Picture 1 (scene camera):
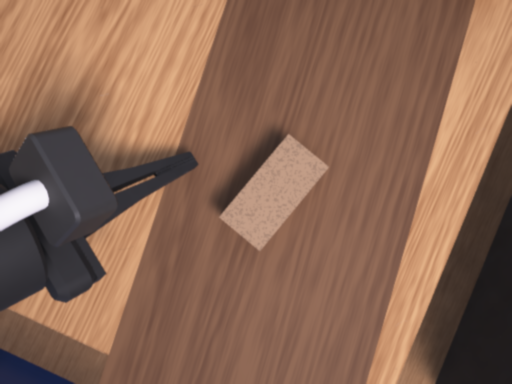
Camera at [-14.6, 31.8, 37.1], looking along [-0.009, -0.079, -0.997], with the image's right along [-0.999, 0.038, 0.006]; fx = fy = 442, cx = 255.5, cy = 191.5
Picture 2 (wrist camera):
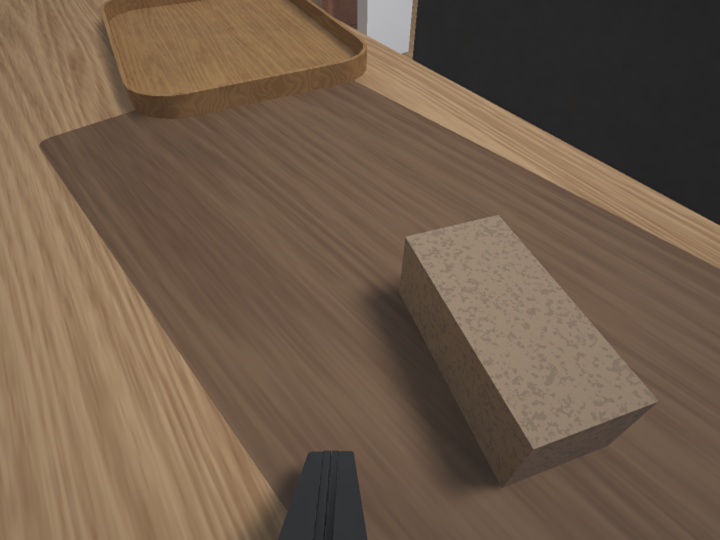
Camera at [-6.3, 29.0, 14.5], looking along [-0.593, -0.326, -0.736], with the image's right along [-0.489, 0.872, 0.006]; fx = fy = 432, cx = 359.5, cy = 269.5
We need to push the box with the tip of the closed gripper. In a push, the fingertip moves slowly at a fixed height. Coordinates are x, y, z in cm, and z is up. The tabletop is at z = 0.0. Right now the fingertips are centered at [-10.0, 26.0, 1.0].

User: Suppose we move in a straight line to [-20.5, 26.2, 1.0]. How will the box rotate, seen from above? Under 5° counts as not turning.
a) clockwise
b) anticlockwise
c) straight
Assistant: a

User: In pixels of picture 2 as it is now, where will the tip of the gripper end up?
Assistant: [461, 247]

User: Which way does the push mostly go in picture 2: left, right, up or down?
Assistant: up

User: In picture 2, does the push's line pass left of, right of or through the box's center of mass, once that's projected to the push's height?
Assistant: Left of it

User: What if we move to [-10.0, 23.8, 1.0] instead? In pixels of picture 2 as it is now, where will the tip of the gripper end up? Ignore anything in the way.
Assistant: [273, 423]
